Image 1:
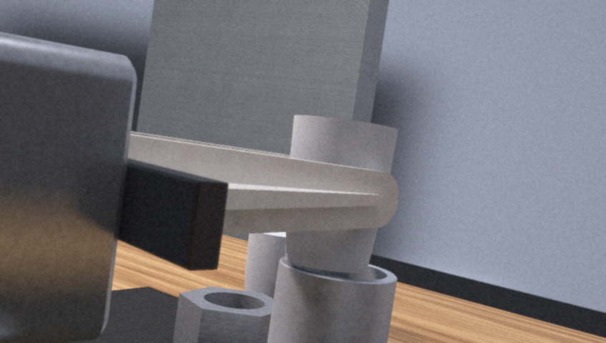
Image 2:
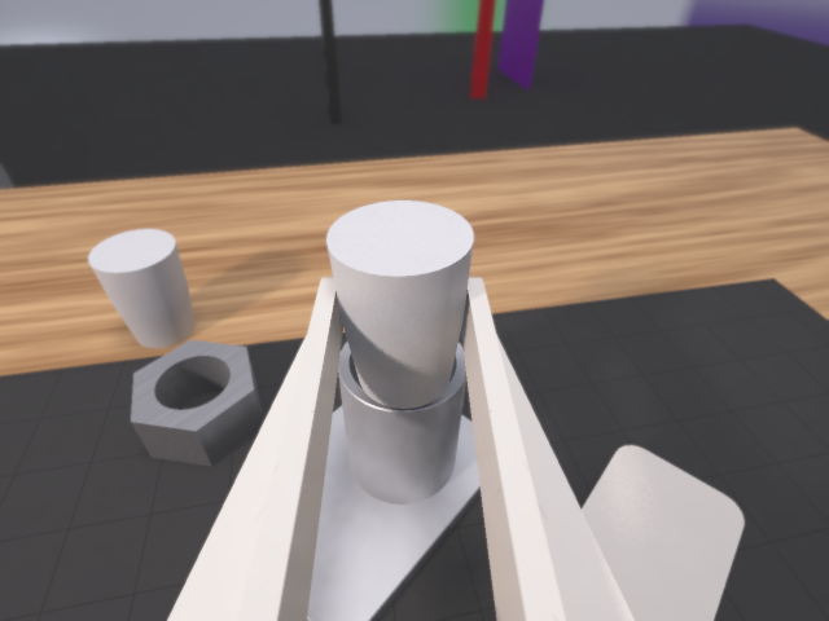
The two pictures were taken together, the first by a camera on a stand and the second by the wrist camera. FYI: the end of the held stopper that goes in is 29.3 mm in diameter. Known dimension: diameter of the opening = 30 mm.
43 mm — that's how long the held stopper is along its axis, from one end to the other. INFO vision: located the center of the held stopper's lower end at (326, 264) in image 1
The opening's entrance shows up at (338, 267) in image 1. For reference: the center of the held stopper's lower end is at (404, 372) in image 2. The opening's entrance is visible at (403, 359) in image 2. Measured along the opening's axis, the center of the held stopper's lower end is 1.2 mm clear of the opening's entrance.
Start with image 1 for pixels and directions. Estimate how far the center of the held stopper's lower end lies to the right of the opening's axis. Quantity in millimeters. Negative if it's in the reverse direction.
-3.8
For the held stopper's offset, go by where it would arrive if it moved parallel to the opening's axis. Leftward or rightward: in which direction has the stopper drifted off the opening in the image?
Leftward
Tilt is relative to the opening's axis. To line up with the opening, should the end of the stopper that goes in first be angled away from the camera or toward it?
away
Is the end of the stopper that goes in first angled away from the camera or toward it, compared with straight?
toward
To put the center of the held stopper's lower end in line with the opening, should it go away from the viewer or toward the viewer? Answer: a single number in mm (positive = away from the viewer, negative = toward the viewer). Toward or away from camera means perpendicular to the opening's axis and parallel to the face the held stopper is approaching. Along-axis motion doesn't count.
4.6
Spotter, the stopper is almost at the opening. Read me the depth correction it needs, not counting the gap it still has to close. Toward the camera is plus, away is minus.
-4.6 mm
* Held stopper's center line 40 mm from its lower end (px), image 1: (344, 131)
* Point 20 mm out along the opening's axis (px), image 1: (348, 202)
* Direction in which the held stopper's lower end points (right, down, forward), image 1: [-0.14, 0.99, 0.02]
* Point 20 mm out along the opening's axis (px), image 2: (403, 304)
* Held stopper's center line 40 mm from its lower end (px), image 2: (400, 244)
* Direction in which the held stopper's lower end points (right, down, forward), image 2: [0.01, 0.77, 0.63]
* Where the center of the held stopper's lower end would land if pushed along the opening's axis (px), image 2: (404, 375)
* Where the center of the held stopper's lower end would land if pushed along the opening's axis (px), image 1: (325, 268)
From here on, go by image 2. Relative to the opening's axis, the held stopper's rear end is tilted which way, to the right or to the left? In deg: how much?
Left, 2°
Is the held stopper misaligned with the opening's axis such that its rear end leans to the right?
No
